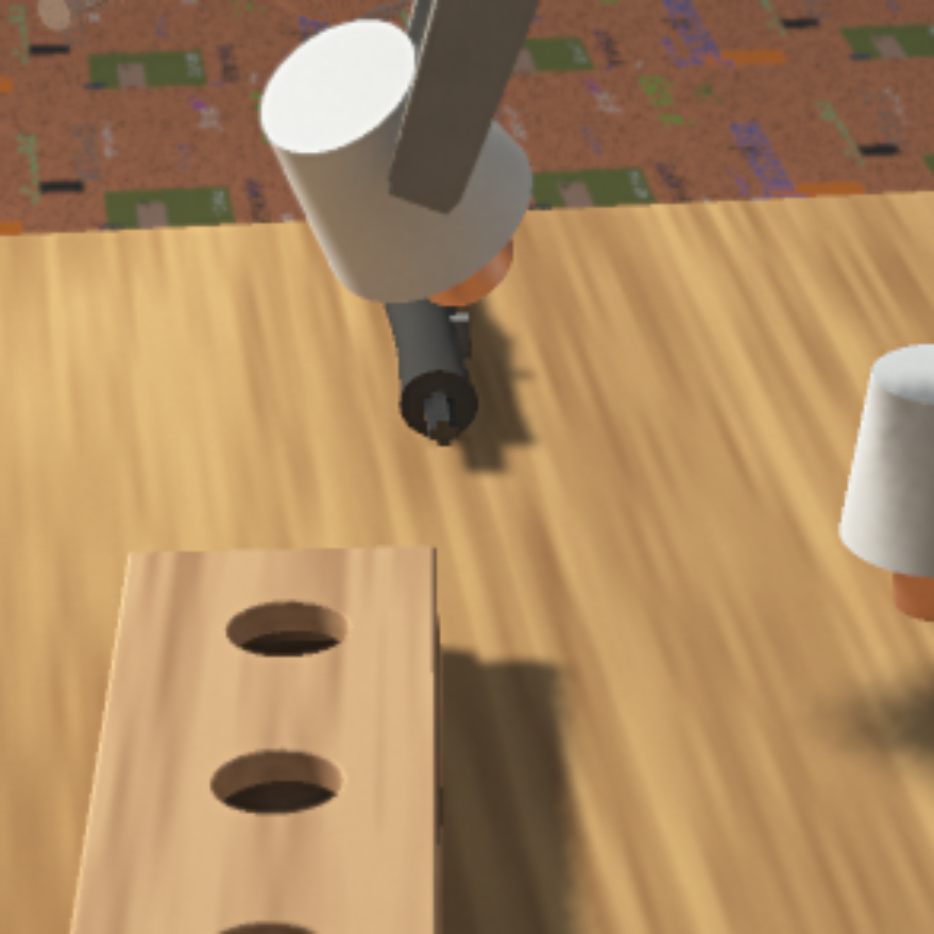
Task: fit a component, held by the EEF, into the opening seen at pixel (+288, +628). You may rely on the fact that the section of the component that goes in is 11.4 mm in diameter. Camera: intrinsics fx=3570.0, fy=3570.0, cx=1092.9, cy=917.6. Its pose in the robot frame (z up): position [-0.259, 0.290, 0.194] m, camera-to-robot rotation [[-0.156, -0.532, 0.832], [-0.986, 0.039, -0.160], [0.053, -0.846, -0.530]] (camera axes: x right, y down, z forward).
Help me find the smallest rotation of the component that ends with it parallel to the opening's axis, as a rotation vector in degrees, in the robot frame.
[26, 23, 0]
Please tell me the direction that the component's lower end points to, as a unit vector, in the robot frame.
[0.37, -0.42, -0.83]
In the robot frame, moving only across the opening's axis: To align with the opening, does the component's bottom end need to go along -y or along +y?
+y
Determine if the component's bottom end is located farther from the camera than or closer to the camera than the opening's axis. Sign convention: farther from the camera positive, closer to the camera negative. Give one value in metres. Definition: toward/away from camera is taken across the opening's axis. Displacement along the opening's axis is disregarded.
+0.0221
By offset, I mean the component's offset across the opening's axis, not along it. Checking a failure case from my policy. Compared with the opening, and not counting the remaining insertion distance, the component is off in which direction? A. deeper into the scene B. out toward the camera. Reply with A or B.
A
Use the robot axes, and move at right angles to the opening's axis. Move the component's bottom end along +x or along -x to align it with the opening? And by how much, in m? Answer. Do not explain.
-x, 0.0228 m
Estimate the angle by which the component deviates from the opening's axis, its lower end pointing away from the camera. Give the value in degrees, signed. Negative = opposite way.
+23.5
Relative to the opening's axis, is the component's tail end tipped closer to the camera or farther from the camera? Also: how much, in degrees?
closer, 23.5°
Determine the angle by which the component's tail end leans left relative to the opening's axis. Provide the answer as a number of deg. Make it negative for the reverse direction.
+25.8
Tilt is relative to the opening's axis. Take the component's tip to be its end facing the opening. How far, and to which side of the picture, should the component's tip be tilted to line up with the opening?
25.8° to the left
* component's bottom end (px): (468, 266)
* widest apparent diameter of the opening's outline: 121 px
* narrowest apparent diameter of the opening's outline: 55 px
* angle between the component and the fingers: 61.9°
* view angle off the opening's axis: 62.6°
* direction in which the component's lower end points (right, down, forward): [0.31, 0.48, 0.82]
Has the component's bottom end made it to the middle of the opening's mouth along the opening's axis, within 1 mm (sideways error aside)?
no
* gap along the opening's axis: 0.0317 m
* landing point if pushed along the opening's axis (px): (479, 530)
